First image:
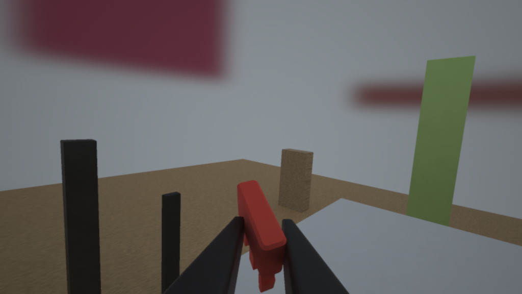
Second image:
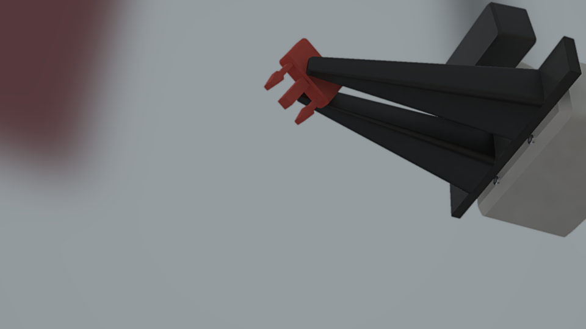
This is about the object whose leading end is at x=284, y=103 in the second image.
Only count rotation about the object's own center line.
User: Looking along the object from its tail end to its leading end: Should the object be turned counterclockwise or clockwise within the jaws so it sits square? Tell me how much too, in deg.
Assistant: 23 deg clockwise
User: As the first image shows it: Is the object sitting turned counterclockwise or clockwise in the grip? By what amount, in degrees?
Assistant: 23 deg counterclockwise
